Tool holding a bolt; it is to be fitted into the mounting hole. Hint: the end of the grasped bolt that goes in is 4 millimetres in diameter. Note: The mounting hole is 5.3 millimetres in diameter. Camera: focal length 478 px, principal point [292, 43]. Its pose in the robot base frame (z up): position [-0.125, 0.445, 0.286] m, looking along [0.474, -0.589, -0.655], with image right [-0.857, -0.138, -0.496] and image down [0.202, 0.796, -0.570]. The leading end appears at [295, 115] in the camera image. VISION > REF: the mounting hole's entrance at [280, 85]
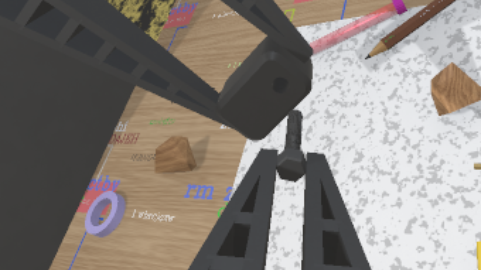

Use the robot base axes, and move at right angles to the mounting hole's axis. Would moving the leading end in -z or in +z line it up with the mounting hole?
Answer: +z
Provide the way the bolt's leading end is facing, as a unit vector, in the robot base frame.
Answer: [0.33, -0.84, -0.42]
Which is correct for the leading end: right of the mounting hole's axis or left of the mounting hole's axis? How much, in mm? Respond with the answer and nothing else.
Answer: Right, 5.1 mm
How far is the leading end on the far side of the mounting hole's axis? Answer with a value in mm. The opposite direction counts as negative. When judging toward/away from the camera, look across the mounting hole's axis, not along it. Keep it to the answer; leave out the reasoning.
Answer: 0.2
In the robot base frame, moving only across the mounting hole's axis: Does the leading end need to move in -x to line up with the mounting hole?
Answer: No
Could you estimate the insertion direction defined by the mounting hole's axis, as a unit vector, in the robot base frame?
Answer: [0.33, -0.85, -0.42]
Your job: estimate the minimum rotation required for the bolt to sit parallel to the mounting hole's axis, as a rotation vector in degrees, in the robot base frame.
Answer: [0, 0, 0]
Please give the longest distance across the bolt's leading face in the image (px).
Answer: 15 px
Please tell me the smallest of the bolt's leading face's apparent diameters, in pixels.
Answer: 13 px
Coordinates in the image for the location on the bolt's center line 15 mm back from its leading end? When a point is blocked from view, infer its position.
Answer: [292, 146]
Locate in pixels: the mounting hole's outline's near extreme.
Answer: [281, 77]
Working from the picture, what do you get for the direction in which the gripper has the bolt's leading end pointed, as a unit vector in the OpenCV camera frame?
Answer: [0.04, -0.36, 0.93]
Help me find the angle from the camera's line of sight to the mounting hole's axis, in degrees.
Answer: 27°
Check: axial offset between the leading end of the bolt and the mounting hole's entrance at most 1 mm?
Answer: No
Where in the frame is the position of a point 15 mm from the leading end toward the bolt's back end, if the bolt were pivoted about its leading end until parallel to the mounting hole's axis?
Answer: [292, 147]
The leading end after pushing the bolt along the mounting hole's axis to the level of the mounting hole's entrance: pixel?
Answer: [297, 87]
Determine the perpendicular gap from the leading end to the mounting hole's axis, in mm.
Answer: 5.1 mm
